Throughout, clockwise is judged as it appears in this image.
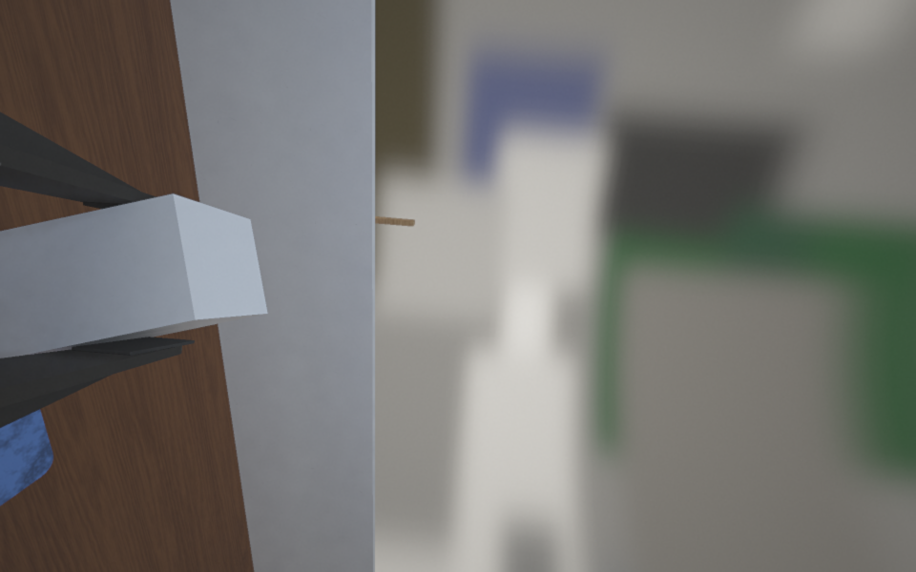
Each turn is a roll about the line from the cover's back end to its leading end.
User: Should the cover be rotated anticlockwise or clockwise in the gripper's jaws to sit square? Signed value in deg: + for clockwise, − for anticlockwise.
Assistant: 16
